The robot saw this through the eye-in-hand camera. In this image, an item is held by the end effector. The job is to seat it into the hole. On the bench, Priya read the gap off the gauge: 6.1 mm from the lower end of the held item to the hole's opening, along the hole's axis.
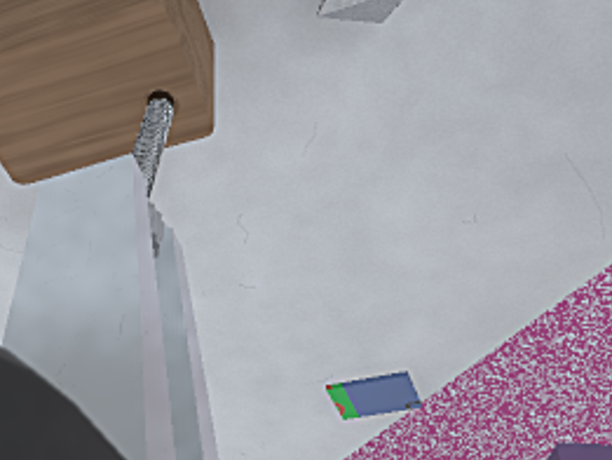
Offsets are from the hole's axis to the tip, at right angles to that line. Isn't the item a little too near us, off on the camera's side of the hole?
Yes
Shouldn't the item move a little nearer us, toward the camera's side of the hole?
No
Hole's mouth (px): (159,105)
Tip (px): (160,109)
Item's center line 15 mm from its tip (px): (147,150)
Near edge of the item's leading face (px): (162,98)
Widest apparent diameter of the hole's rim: 28 px
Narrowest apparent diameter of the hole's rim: 23 px
